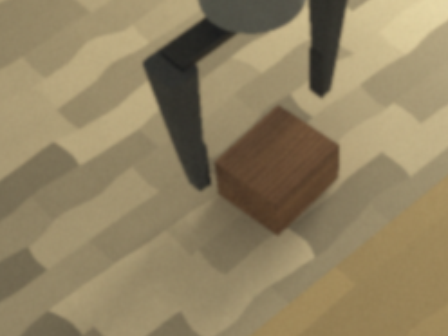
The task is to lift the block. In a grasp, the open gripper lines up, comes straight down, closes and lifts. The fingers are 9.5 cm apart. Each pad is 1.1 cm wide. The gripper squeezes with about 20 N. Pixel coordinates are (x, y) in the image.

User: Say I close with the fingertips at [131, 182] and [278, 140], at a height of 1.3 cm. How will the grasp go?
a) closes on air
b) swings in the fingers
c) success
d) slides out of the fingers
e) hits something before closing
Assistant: e
